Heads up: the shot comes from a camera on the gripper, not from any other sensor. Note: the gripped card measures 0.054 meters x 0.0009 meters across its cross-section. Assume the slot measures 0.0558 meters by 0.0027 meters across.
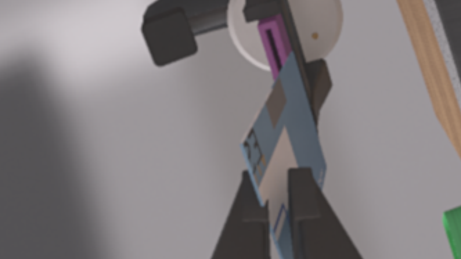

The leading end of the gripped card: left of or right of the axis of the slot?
right
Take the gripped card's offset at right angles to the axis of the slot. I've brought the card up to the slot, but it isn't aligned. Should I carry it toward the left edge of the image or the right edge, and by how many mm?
The left edge, 10.8 mm
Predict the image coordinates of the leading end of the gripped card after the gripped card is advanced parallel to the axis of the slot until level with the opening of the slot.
(307, 84)
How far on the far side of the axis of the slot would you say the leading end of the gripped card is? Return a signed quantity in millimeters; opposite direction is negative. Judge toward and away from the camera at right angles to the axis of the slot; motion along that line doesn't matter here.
0.6
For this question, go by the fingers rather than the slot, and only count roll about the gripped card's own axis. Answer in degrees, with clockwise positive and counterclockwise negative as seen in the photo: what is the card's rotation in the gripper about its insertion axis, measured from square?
-14.9°
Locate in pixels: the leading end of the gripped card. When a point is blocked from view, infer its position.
(309, 111)
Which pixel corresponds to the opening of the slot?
(285, 84)
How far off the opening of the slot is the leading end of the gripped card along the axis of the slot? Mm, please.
30.7 mm
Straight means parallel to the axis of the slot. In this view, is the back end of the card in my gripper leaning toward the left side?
Yes
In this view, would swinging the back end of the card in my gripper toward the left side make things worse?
Yes
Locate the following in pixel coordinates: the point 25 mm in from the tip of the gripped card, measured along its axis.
(301, 136)
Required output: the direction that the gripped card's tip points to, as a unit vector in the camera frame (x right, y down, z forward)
[0.21, -0.18, 0.96]
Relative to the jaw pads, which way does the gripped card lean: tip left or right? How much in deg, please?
13.0° right
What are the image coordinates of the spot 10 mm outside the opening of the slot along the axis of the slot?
(284, 92)
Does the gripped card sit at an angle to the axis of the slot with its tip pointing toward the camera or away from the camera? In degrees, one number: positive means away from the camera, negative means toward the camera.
1.8
